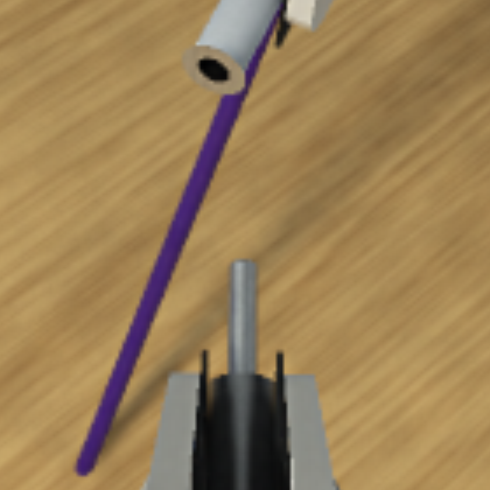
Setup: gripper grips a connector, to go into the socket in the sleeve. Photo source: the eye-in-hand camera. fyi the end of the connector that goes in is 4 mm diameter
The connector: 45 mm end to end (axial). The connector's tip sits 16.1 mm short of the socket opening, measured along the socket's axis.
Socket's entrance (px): (213, 70)
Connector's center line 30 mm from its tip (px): (241, 471)
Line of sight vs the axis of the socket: 54°
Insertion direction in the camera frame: [0.39, -0.79, 0.47]
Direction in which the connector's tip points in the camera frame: [0.02, -0.91, 0.42]
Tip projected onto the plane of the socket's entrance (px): (286, 174)
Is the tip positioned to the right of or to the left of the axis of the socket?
Right
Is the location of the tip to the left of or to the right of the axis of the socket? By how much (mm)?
Right, 15.5 mm
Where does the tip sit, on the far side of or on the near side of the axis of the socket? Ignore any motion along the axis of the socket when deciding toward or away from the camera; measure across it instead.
Far side
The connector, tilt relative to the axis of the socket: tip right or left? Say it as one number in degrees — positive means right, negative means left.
-23
